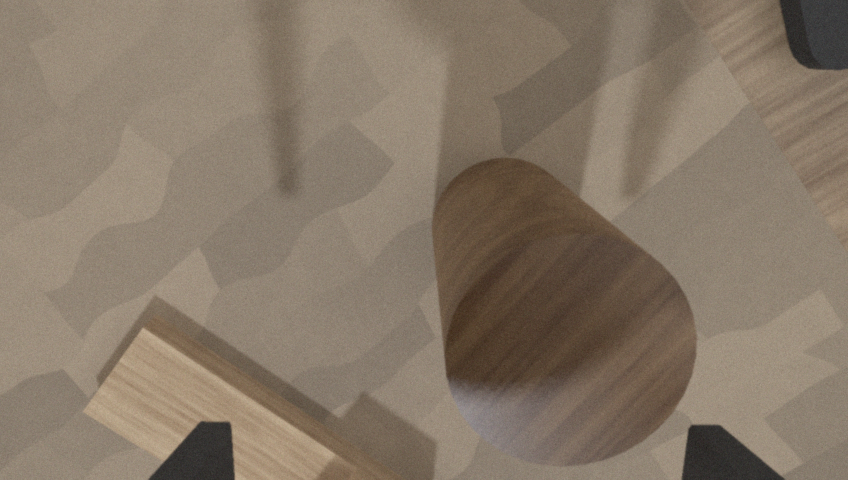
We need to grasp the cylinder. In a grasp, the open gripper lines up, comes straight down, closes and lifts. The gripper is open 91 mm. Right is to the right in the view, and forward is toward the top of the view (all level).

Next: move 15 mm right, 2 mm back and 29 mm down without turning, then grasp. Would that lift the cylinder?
No
